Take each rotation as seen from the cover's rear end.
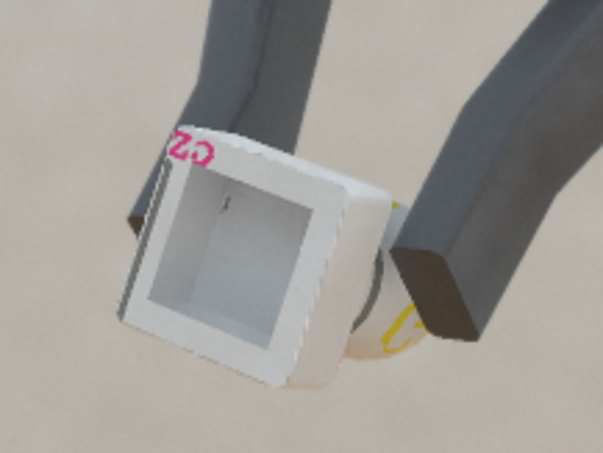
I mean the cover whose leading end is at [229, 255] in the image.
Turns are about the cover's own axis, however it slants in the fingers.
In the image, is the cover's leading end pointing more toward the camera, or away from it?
Toward
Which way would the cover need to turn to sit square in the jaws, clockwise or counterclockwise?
Clockwise
